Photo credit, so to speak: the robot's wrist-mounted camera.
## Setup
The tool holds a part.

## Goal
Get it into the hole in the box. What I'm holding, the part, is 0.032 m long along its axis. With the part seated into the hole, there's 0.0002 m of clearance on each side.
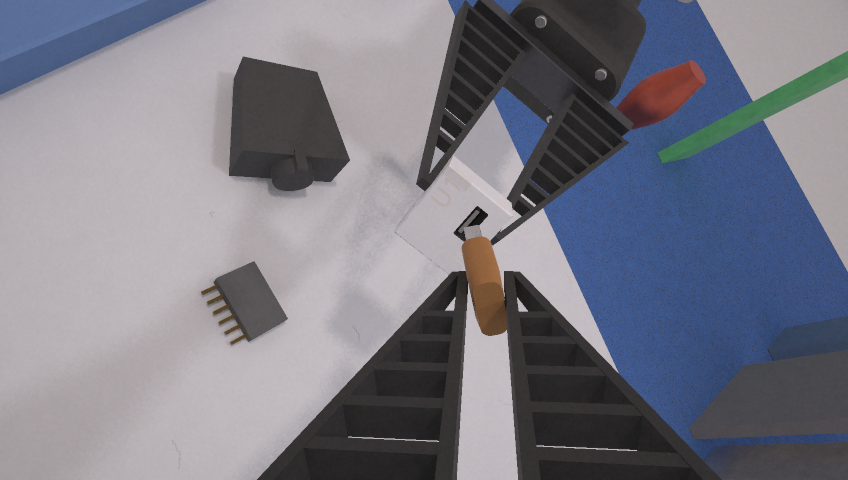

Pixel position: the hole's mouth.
(470, 224)
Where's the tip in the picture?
(474, 243)
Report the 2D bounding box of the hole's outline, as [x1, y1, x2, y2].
[452, 205, 488, 242]
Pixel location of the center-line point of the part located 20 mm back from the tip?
(484, 282)
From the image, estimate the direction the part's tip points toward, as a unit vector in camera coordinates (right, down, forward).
[-0.03, -0.48, 0.88]
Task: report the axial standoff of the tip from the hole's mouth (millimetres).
19
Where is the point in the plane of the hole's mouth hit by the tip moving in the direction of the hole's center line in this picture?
(476, 223)
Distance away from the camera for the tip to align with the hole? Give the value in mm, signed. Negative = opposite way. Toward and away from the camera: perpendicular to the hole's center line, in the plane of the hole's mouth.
1
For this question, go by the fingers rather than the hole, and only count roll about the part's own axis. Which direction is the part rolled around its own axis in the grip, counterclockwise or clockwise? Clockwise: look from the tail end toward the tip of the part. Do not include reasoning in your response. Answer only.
Counterclockwise
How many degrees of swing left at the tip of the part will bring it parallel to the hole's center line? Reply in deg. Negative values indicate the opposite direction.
-10
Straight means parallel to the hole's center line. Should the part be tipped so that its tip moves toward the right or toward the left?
Its tip should move toward the right.
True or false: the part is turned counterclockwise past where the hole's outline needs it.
True
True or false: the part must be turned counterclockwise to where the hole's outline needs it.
False
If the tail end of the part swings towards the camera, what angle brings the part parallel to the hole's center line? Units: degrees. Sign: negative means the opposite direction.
8
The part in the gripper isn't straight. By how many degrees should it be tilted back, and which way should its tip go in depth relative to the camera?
8°, tip away from the camera
